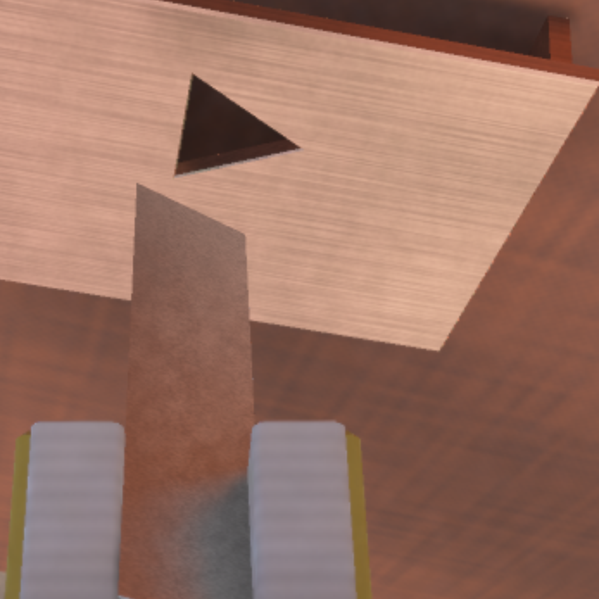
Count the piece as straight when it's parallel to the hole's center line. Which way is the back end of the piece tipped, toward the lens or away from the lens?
Toward the lens
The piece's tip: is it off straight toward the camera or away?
Away, by 12°.
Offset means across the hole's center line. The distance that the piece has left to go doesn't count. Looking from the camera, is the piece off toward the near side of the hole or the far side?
Near side
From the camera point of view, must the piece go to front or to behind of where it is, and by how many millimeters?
To behind, 4.0 mm
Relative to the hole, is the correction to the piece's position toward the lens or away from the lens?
Away from the lens
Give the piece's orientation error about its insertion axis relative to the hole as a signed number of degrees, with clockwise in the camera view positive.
-8°
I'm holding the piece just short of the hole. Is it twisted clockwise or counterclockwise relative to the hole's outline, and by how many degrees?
Counterclockwise, 8 degrees.
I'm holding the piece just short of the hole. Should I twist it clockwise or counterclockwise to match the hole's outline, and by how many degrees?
Clockwise, 8 degrees.
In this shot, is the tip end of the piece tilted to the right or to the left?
It's tilted to the left.
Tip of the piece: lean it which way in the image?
Right
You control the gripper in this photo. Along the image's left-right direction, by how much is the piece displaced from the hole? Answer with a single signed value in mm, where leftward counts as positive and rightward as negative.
+4.9 mm
